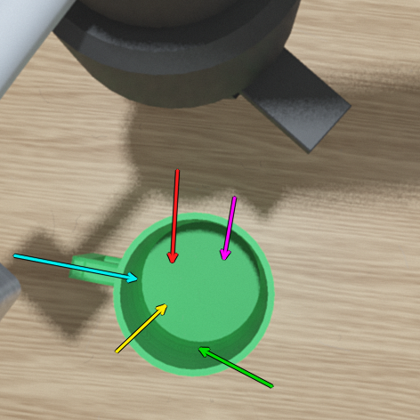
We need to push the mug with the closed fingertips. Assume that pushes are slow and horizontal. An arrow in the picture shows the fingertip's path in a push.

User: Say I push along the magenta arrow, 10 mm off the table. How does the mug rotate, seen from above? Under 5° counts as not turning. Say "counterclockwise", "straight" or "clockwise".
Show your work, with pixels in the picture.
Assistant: The push goes from (234, 197) to (224, 258).
In the picture, it goes mostly down.
The center of mass is at (189, 283).
The push's line passes right of the center of mass.
Pushing down, right of the center of mass, turns it clockwise.
Answer: clockwise
